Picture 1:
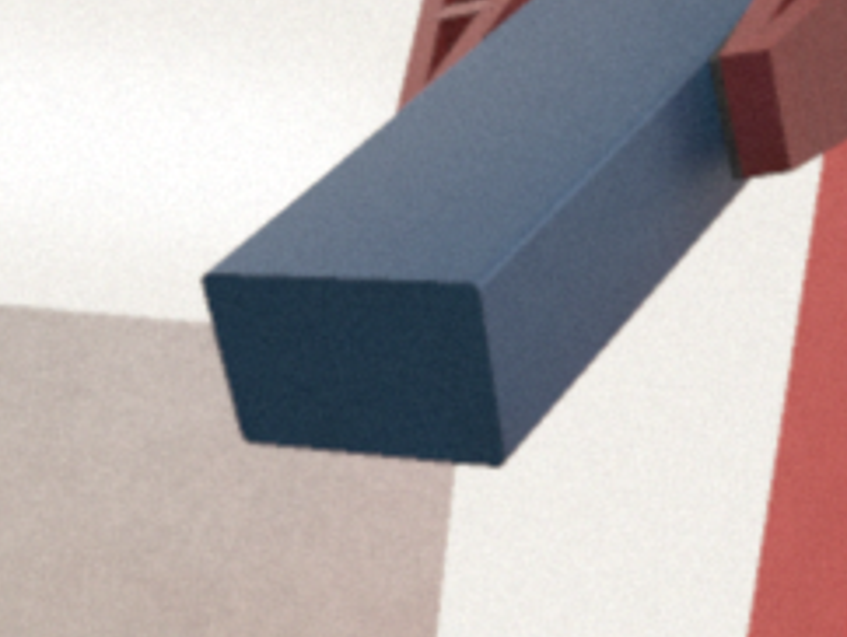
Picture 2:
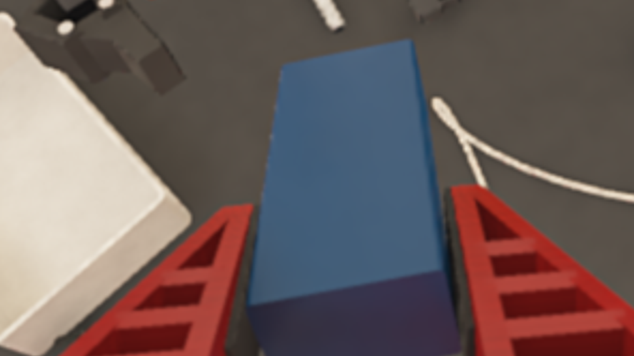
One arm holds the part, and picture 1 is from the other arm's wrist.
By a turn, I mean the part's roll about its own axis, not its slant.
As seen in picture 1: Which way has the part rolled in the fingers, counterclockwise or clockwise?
clockwise
